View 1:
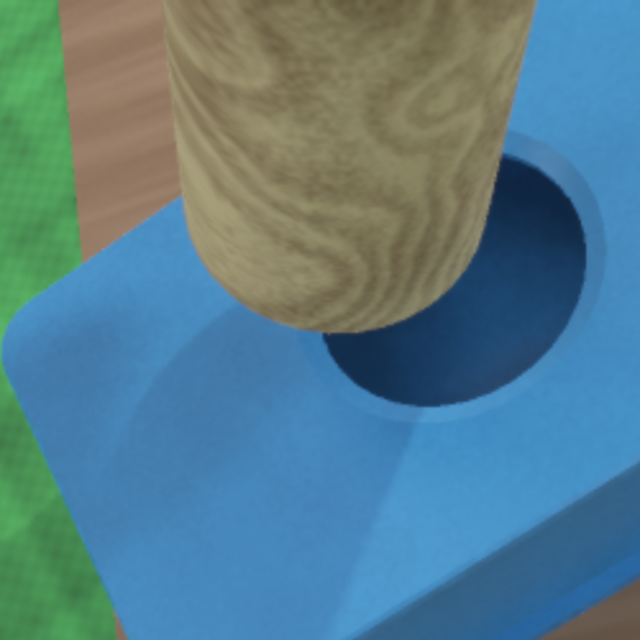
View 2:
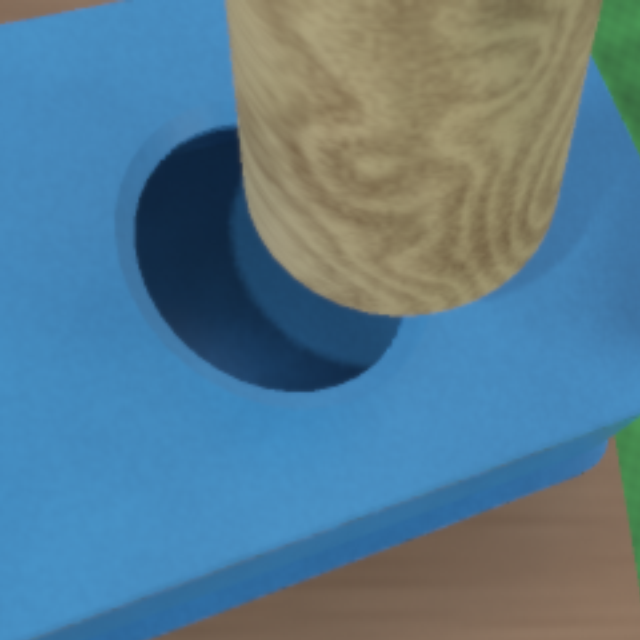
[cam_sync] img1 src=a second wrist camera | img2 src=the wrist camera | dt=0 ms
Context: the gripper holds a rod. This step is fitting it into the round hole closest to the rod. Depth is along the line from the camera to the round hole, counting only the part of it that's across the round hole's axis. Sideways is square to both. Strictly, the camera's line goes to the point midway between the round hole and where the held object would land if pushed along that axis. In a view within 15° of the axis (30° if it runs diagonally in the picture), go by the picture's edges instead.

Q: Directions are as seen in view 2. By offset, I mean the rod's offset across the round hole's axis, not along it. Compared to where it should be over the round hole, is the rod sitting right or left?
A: right
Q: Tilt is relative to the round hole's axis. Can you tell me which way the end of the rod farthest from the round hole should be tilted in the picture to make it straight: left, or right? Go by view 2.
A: Right
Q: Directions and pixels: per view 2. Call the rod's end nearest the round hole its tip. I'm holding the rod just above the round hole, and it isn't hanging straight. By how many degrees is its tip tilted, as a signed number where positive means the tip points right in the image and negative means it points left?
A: 19°
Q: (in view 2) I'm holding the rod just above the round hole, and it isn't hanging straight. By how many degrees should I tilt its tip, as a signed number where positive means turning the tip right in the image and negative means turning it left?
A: -19°
